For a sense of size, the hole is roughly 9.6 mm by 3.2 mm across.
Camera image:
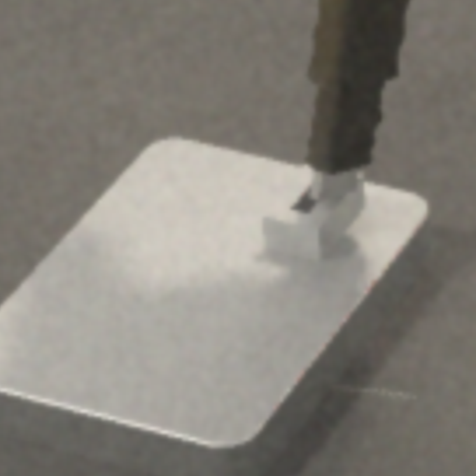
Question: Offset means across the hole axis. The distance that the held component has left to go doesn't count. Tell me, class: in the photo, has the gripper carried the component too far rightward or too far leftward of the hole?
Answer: It has carried it too far rightward.
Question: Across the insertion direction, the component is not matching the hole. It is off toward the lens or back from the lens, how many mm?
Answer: Toward the lens, 1.8 mm.
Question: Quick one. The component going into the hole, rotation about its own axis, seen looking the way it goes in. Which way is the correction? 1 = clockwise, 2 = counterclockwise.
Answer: 2
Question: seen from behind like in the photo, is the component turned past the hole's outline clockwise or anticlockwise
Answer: clockwise
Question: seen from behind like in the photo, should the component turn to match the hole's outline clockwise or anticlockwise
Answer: anticlockwise
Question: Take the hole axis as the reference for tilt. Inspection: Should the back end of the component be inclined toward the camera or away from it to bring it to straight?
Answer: The back end should be inclined 5° toward the camera.
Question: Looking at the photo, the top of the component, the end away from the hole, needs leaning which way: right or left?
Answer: left
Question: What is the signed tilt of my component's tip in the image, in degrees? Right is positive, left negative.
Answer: -12°
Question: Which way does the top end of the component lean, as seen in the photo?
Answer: Right
